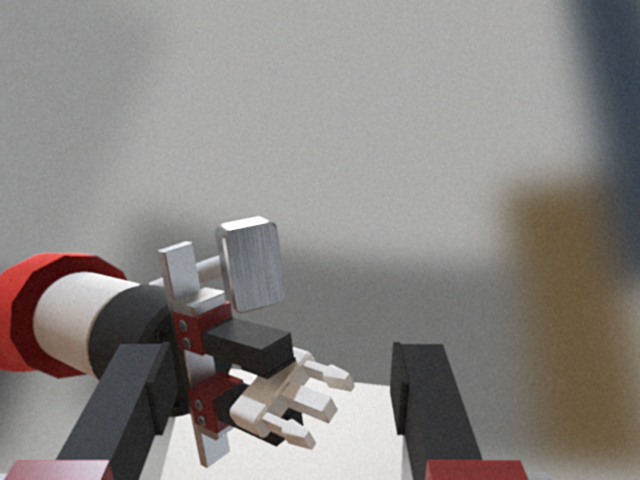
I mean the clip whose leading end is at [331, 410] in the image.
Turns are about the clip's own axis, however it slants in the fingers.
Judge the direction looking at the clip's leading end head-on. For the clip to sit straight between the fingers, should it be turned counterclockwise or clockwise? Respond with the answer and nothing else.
Clockwise
